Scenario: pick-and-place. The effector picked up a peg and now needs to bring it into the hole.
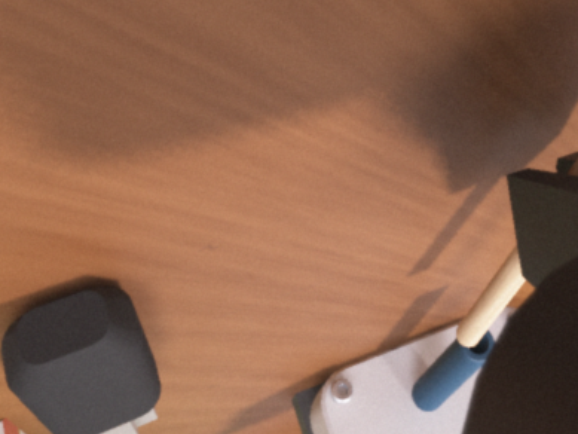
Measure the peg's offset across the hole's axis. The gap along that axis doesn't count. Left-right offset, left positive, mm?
8.5 mm

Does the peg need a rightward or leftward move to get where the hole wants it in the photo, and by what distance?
Rightward, 8.5 mm

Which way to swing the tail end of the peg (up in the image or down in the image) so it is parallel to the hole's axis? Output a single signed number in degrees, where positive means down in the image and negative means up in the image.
+3
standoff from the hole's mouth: 17.0 mm
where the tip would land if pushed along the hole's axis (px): (440, 362)
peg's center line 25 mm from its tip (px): (510, 277)
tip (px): (467, 334)
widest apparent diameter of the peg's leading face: 26 px
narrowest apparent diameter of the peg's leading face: 22 px

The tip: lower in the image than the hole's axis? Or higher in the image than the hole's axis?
lower
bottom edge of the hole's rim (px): (477, 354)
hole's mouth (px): (478, 342)
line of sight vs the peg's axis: 30°
